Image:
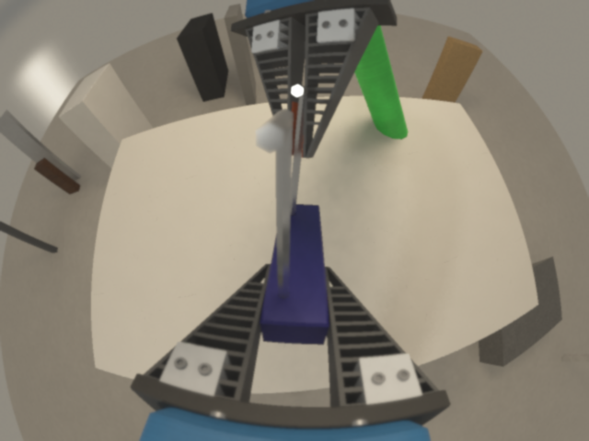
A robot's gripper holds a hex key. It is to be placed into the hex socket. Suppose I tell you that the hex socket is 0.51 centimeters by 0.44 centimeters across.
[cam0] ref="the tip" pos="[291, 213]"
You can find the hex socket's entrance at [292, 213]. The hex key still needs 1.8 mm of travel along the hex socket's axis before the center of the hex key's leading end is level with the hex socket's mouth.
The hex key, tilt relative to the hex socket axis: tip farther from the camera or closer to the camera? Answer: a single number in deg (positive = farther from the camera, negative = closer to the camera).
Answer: 1
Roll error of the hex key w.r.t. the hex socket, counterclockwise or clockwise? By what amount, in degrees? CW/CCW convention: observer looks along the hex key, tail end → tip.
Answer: Can't tell exactly from this view: somewhere between 35° clockwise and 25° counterclockwise. A closer look or another angle would help.
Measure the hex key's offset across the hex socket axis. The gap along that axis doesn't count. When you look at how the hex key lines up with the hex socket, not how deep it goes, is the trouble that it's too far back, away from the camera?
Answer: No
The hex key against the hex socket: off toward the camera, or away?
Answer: toward the camera
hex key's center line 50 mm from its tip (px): [300, 130]
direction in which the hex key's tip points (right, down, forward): [-0.09, 0.83, 0.55]
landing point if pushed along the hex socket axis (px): [291, 215]
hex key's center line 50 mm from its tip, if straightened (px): [294, 129]
